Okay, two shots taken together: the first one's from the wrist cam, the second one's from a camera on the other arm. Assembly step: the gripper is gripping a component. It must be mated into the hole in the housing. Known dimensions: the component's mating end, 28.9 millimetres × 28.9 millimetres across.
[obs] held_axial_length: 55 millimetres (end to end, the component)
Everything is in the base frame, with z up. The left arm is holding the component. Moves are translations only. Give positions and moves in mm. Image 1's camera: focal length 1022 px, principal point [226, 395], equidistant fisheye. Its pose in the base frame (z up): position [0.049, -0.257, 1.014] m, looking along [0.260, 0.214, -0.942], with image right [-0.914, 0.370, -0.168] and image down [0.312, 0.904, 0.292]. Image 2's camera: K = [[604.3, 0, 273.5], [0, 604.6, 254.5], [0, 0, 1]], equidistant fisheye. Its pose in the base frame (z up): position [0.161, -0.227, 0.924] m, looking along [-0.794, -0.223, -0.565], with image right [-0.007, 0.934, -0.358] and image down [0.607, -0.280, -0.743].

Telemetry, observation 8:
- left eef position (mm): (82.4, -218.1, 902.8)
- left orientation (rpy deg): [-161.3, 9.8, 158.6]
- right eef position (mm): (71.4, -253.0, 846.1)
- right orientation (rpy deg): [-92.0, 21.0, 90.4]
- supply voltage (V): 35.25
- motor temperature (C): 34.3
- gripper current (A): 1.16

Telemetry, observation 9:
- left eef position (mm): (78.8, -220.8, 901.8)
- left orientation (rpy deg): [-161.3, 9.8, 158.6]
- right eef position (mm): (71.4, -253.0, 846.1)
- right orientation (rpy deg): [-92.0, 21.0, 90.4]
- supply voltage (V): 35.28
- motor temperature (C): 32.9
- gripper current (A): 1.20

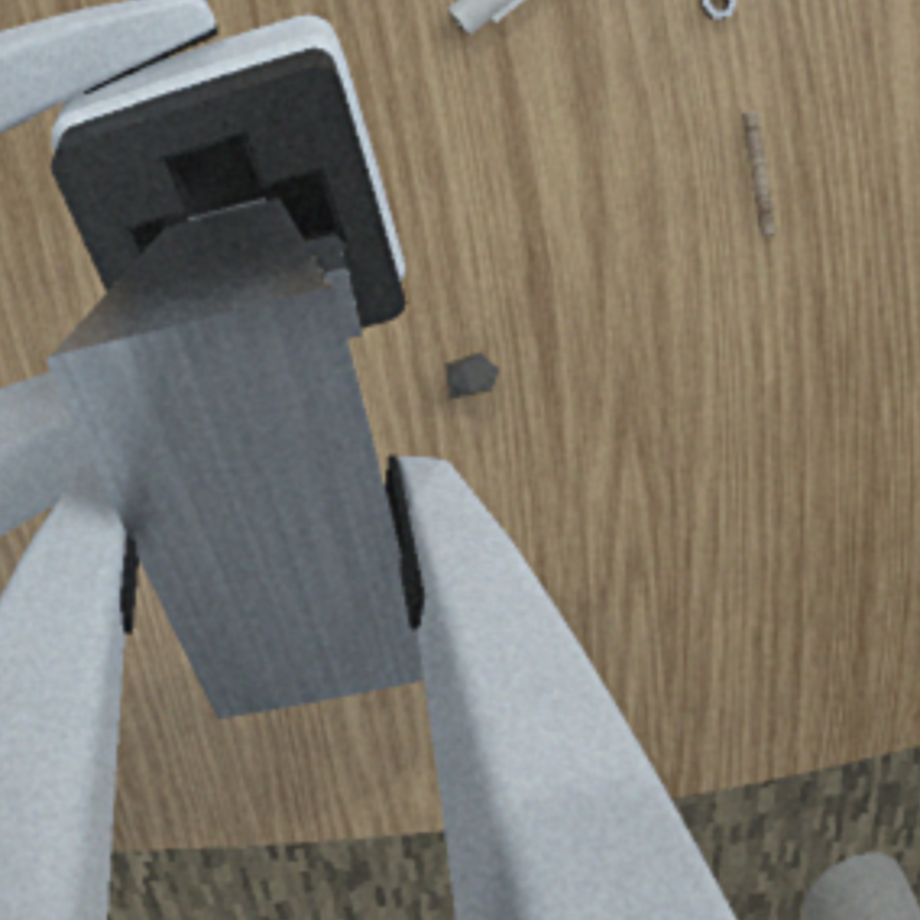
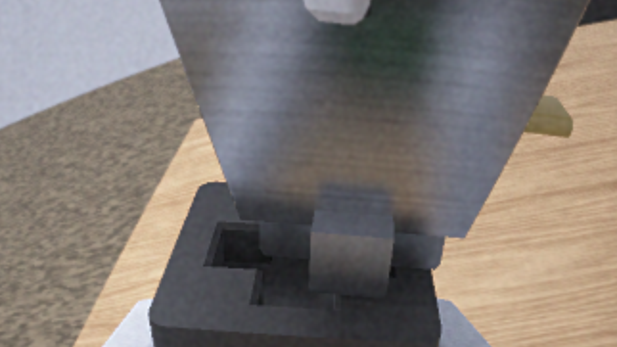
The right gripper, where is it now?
(71.4, -253.0, 846.1)

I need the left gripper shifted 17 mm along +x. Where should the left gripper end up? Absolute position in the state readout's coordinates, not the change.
(95.8, -220.8, 901.8)

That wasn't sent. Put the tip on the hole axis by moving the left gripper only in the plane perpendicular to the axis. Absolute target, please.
(78.0, -228.5, 904.7)

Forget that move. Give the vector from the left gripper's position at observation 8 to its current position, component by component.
(-3.6, -2.7, -1.0)
